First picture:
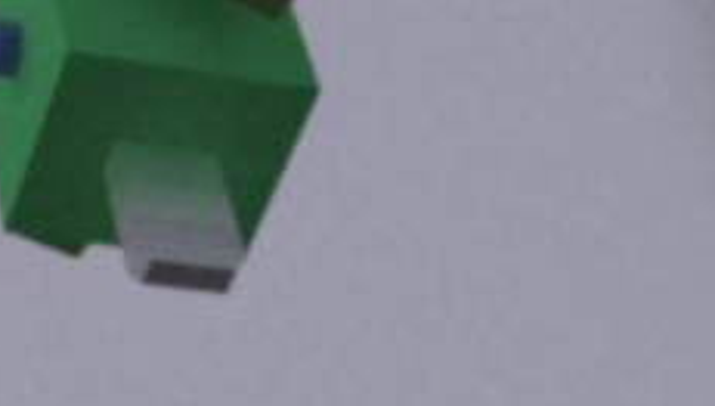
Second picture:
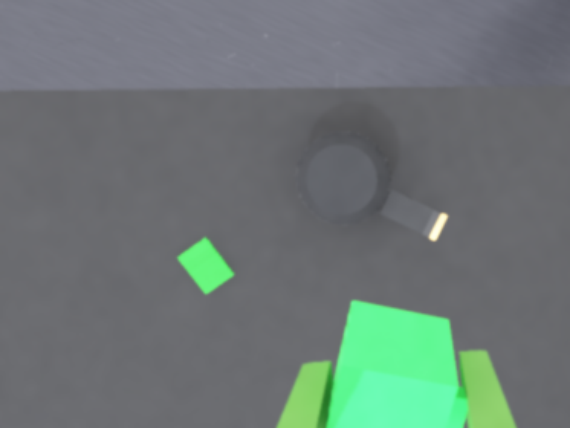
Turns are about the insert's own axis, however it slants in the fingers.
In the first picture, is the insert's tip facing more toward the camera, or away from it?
toward
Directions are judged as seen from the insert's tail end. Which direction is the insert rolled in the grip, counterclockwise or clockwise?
clockwise
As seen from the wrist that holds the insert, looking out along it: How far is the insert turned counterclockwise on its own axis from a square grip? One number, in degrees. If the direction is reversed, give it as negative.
-17
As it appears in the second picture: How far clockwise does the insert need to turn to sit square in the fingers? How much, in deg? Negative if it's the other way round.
-17
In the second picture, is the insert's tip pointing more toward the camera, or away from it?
away
